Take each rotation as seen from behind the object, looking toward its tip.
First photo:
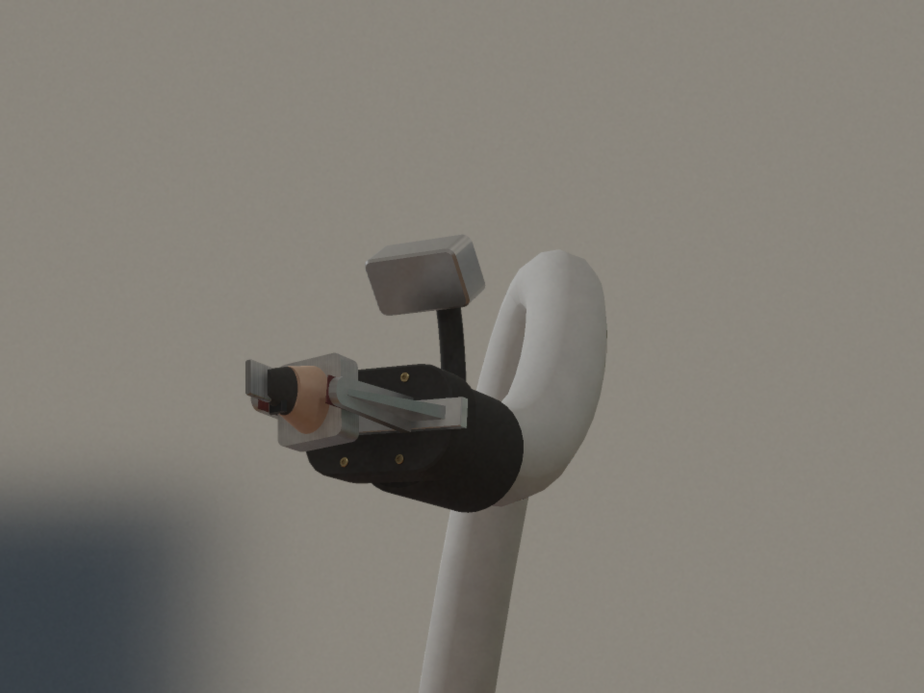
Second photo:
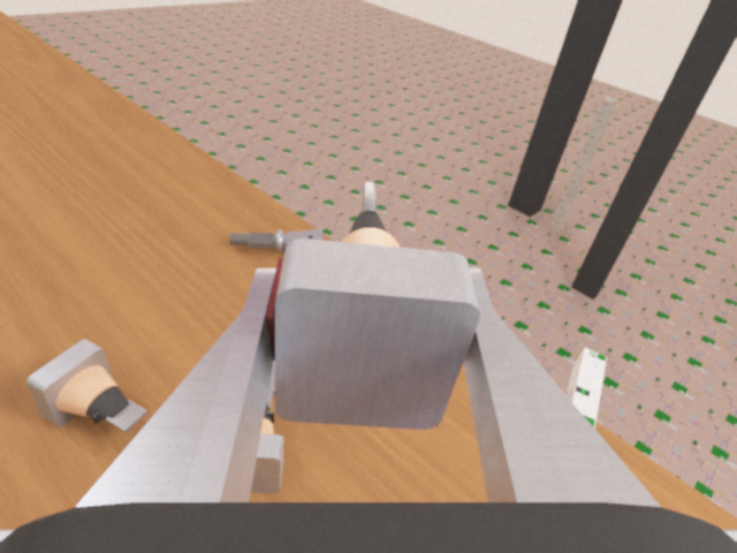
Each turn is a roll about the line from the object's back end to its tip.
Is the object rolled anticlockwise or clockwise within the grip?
Clockwise
